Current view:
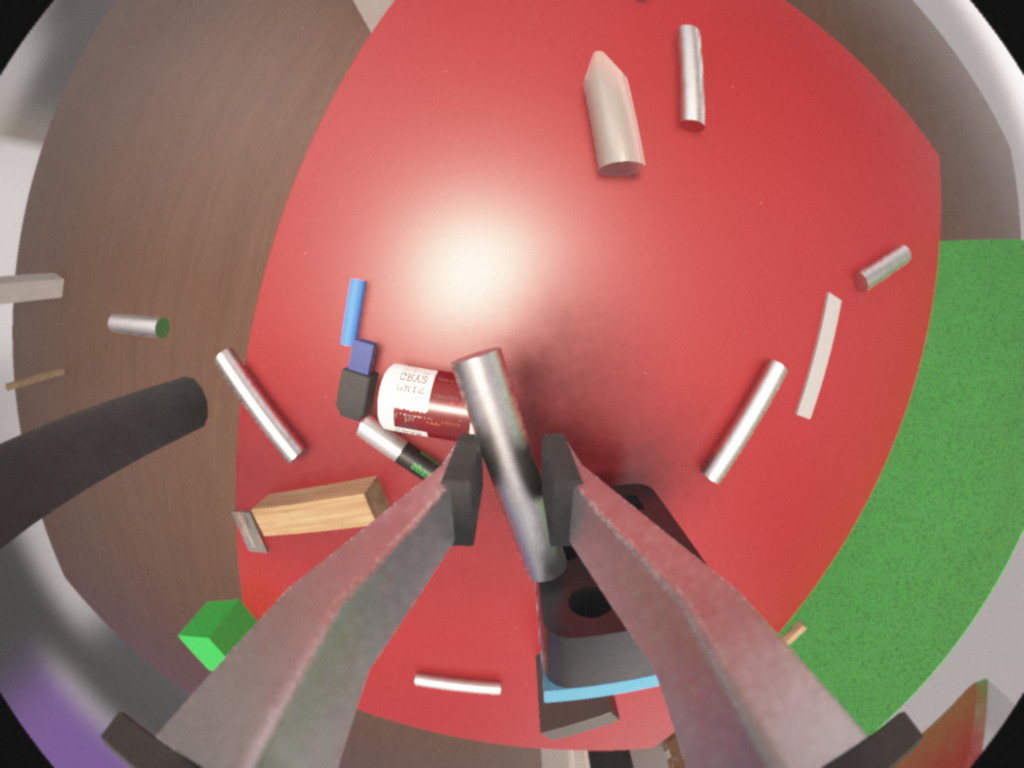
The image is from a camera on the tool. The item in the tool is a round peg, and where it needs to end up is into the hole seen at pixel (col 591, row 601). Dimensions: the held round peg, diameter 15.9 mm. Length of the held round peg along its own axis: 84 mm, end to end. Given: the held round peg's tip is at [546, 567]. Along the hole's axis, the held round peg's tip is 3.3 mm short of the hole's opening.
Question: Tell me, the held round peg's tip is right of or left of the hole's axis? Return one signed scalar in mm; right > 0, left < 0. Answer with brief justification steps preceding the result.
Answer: Tip at [546, 567], hole at [591, 601]
Gap along the axis ≈ 3.3 mm
Pushed straight in, it lands at [546, 573]
Its miss has a component of 45.2 px left
Scale that way ≈ 2.73 px/mm
Offset = 45.2 / 2.73 = 16.6 mm
Answer: -16.6
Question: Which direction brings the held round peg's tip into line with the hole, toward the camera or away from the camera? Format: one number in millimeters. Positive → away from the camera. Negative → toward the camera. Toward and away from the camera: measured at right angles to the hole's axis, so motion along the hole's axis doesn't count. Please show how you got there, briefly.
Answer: Tip at [546, 567], hole at [591, 601]
Gap along the axis ≈ 3.3 mm
Pushed straight in, it lands at [546, 573]
Its miss has a component of 28.0 px away from the camera
Scale that way ≈ 1.8 px/mm
Offset = 28.0 / 1.8 = 15.6 mm
Answer: -15.6
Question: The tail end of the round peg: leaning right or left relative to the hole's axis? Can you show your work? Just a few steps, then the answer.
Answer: Tip at [546, 567]
50 mm back along its center line: [507, 454]
If it were straight, that would be at [542, 448]
The difference has a component of 34.0 px left
At about 3.08 px/mm, that's 34.0 / 3.08 = 11.0 mm
Its tail end leans asin(11.0 / 50) = 13° that way, so its tip points right
Answer: Left
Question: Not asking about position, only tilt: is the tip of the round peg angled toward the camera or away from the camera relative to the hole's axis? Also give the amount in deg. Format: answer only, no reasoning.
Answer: 2° away
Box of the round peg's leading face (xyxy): [526, 554, 566, 581]
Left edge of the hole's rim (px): [567, 601]
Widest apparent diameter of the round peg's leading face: 42 px
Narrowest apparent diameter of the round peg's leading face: 26 px
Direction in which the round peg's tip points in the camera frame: [0.29, 0.94, 0.20]
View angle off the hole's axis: 44°
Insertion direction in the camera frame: [0.06, 0.98, 0.21]
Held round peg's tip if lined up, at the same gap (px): [591, 595]
